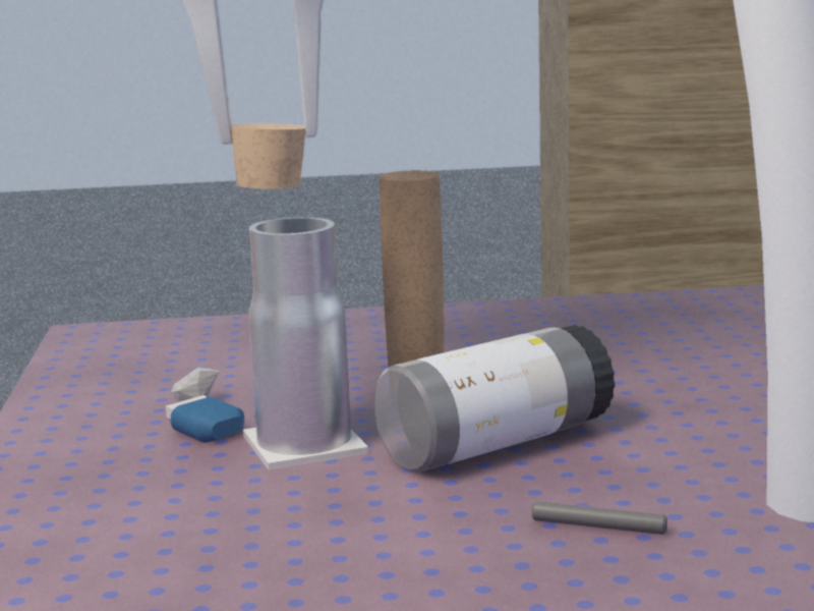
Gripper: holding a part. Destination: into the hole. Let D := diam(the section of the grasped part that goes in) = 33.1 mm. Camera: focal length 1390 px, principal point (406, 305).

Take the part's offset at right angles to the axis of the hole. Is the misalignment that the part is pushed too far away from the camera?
Yes
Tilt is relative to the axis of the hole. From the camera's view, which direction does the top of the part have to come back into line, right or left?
Left
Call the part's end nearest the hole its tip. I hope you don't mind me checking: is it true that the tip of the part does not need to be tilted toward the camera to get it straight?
Yes
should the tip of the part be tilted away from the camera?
yes
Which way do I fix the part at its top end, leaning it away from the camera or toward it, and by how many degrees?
Toward the camera, 3.2°
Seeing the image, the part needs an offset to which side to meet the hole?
The right
